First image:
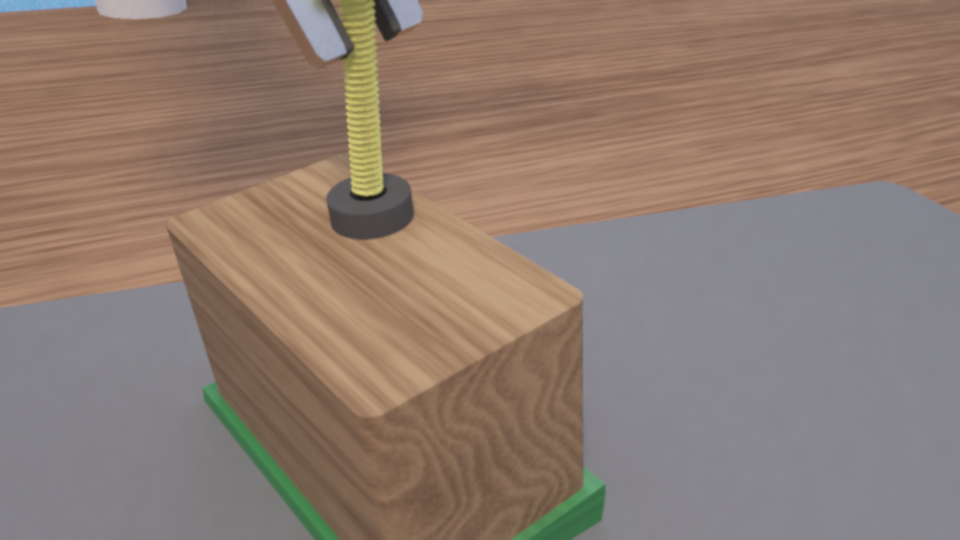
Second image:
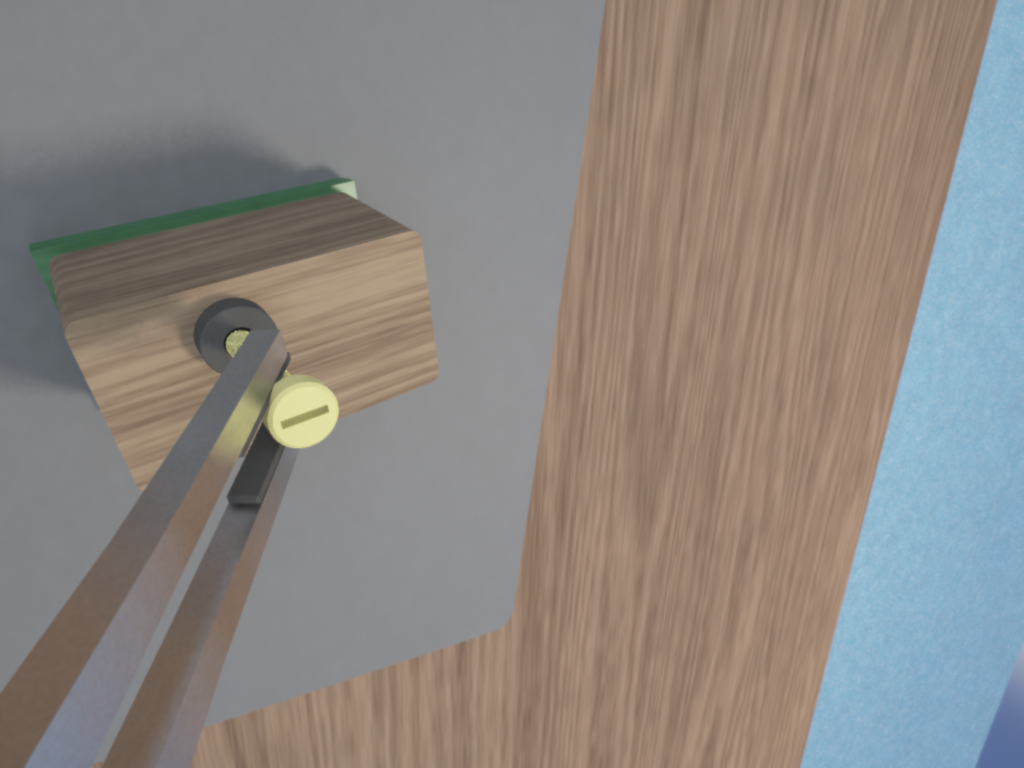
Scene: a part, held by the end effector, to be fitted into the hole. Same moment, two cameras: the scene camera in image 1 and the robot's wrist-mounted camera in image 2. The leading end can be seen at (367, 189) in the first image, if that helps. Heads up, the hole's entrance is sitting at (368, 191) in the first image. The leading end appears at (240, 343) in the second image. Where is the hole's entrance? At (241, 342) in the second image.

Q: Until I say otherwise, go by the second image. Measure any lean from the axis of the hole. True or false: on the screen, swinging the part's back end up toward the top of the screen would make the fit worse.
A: True
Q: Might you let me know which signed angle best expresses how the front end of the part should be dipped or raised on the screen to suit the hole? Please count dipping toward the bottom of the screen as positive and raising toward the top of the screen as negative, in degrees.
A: -6°
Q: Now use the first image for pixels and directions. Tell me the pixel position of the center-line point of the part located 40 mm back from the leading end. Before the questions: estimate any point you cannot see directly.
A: (358, 26)
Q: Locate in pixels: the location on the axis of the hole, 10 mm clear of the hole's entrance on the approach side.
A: (362, 155)
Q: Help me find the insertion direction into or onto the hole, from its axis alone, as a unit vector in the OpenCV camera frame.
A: [0.07, 0.83, 0.56]
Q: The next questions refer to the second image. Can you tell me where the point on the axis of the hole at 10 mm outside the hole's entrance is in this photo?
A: (251, 357)
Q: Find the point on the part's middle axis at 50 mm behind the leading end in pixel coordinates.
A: (298, 409)
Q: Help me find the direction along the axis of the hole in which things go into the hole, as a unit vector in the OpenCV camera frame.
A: [-0.57, -0.42, 0.70]
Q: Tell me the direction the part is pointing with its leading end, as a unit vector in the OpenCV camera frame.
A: [-0.57, -0.33, 0.75]
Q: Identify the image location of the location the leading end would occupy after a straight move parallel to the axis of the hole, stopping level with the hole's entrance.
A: (239, 343)
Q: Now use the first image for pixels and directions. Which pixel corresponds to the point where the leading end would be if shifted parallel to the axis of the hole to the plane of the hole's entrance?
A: (367, 191)
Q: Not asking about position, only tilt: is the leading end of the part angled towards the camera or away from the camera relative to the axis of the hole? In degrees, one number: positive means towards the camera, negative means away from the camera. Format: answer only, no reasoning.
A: 2
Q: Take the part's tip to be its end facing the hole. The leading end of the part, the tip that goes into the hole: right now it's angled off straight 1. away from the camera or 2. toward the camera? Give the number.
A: 2
